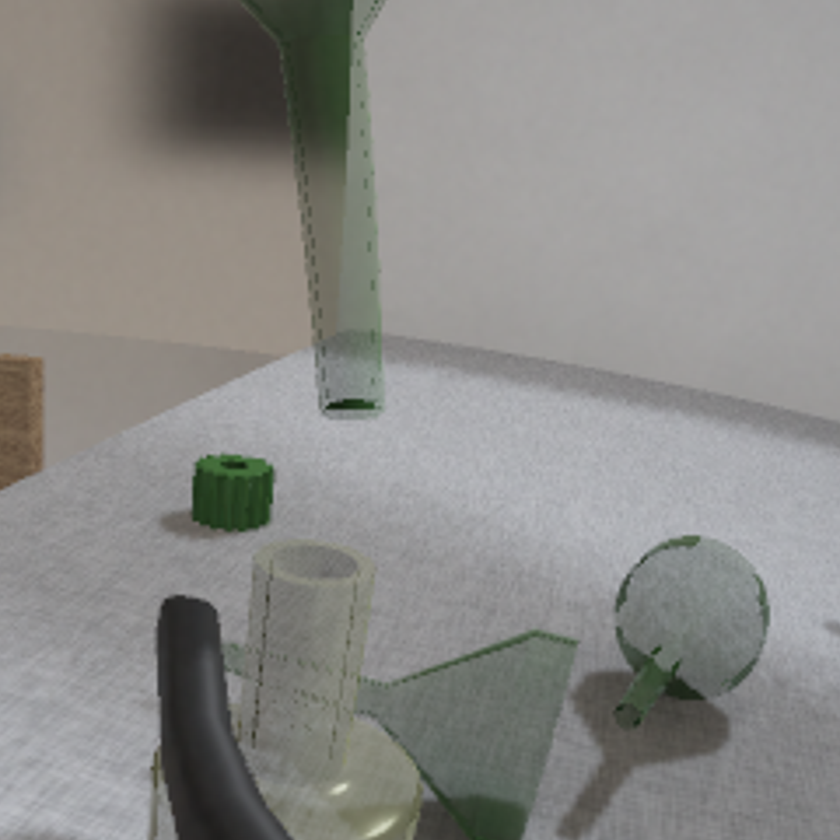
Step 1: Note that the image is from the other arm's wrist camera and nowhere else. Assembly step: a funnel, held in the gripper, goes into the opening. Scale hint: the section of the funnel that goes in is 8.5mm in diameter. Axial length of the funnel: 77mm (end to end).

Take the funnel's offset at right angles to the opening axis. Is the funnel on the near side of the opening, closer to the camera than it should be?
Yes
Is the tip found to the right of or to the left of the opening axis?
right
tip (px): [351, 412]
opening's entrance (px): [315, 561]
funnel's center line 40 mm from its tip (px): [319, 29]
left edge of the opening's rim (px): [270, 556]
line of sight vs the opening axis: 68.0 degrees
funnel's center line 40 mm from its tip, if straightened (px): [375, 31]
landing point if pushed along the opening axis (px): [331, 592]
